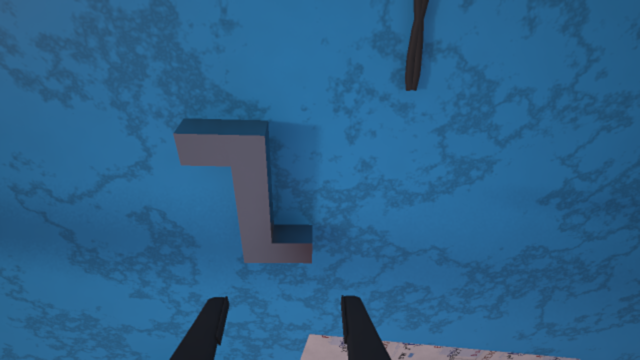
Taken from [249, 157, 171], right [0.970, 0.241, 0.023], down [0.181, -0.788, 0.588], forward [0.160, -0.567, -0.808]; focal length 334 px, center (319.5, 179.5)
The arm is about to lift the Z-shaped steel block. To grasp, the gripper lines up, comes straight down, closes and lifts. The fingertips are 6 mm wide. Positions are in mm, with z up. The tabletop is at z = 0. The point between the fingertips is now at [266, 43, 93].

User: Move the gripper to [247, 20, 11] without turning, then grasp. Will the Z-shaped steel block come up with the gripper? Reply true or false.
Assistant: true

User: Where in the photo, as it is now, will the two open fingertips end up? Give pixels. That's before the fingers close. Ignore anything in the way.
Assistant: [220, 201] and [292, 201]

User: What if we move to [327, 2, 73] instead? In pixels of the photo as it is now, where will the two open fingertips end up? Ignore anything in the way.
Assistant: [345, 327] and [426, 326]

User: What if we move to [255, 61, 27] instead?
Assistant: [235, 164] and [321, 164]

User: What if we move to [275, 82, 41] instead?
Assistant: [280, 151] and [376, 151]

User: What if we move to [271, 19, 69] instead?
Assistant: [245, 287] and [335, 286]
